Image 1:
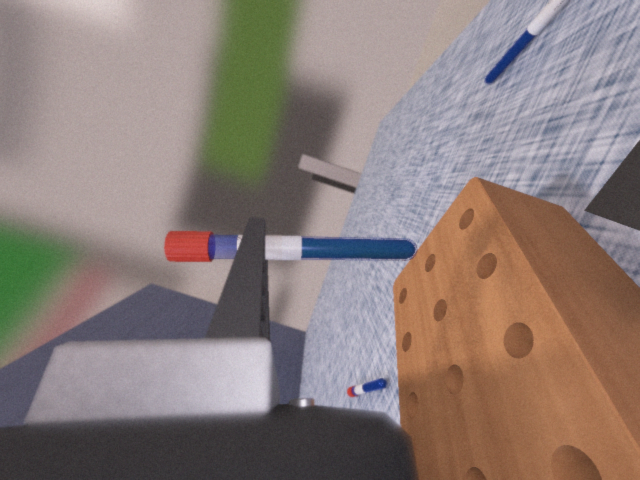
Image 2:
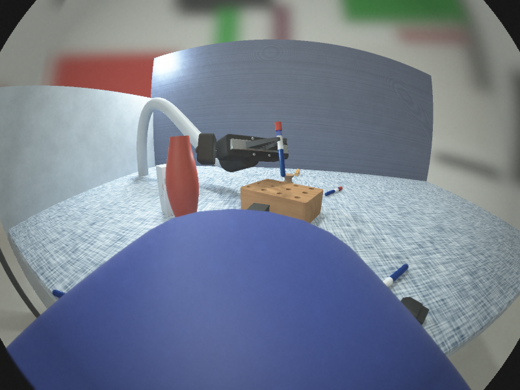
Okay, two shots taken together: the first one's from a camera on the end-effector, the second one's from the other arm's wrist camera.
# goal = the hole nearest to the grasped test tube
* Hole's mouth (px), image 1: [486, 265]
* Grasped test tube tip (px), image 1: [416, 249]
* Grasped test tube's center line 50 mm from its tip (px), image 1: [285, 247]
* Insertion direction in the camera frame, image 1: [0.95, 0.31, 0.04]
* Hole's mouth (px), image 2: [279, 193]
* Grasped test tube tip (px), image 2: [283, 177]
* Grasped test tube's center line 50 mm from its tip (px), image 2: [280, 146]
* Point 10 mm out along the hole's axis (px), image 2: [280, 187]
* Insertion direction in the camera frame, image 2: [-0.02, 0.95, 0.31]
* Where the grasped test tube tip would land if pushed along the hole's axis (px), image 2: [282, 193]
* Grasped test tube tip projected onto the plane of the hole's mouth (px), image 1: [476, 269]
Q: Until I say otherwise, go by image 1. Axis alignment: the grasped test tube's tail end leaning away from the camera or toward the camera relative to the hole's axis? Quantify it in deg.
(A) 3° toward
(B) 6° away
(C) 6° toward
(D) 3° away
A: C
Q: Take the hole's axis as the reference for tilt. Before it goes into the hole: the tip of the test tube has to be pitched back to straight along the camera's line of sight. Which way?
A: Toward the lens
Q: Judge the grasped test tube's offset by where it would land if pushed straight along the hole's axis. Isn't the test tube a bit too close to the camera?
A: No
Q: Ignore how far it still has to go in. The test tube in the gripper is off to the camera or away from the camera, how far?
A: Away from the camera, 4 mm.
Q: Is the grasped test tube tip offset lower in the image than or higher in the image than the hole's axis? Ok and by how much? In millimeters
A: Lower, 2 mm
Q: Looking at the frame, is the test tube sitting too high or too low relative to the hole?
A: Too low
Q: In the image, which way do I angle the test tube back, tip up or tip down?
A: Tip down
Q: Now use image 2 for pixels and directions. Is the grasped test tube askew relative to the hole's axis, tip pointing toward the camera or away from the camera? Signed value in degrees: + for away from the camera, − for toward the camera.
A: -16
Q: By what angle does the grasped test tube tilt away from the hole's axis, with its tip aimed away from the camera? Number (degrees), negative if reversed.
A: -16
